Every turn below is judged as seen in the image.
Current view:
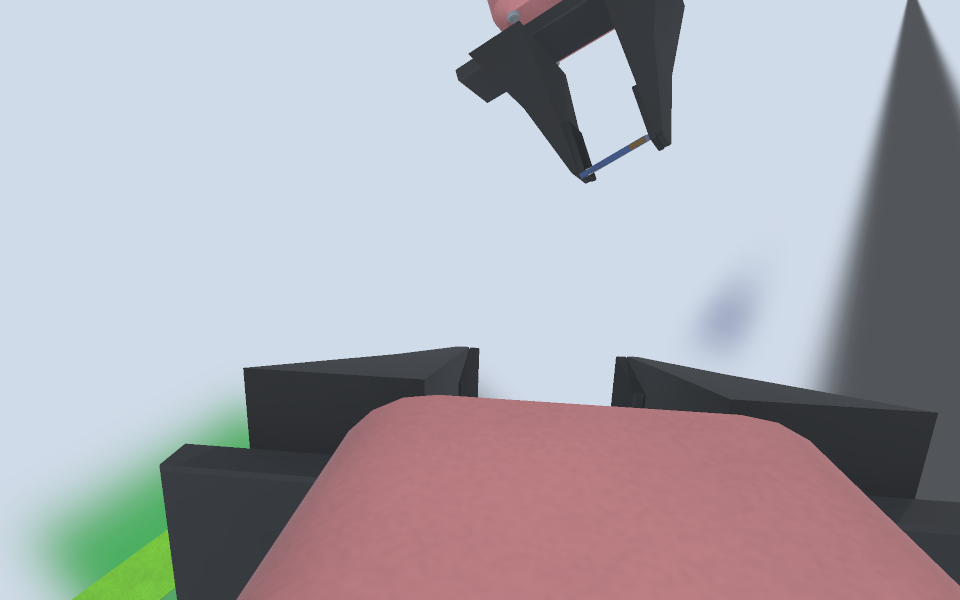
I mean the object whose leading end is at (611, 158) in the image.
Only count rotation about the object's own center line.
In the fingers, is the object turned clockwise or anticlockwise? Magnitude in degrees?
anticlockwise, 5 degrees
